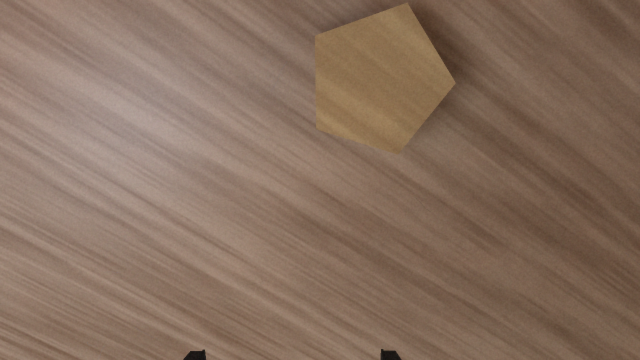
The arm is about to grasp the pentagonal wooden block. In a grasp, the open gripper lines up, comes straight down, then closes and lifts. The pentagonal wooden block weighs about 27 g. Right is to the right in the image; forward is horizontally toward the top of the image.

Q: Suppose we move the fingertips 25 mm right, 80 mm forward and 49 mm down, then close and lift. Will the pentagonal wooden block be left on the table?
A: No

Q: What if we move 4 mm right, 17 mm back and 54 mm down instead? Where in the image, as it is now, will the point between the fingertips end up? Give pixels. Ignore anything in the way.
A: [307, 303]

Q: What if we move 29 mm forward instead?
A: [291, 290]

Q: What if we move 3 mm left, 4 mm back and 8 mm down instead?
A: [288, 350]

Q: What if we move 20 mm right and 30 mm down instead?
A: [343, 305]
